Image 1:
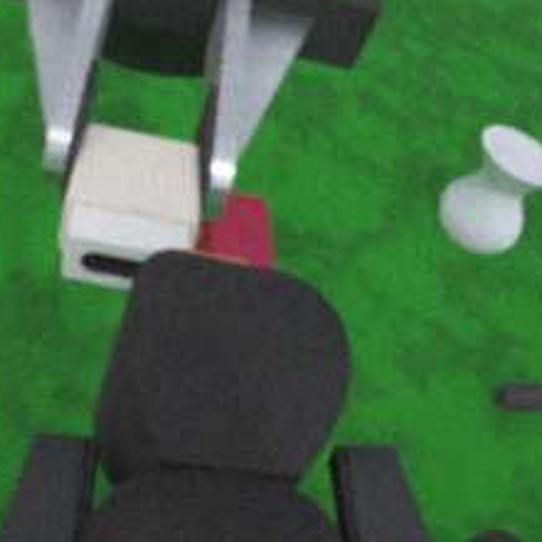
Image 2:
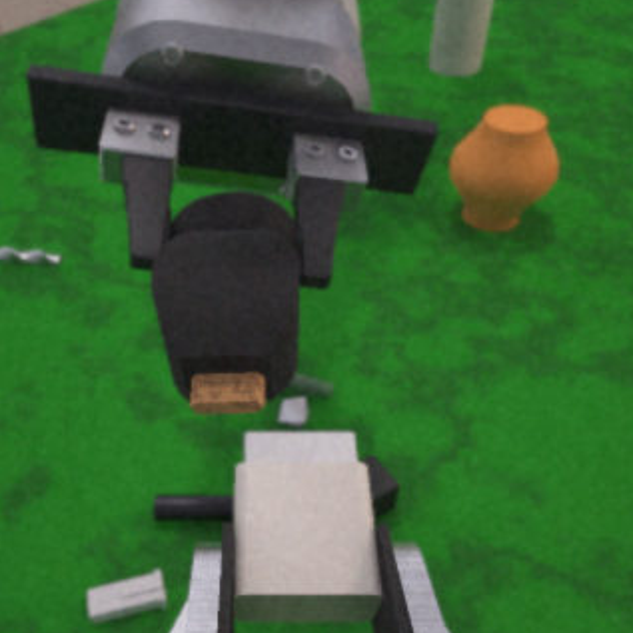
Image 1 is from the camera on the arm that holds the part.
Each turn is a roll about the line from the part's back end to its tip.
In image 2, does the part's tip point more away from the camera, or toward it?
toward
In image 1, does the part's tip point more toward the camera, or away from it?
away
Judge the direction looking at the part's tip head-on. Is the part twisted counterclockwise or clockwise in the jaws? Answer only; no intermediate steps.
counterclockwise
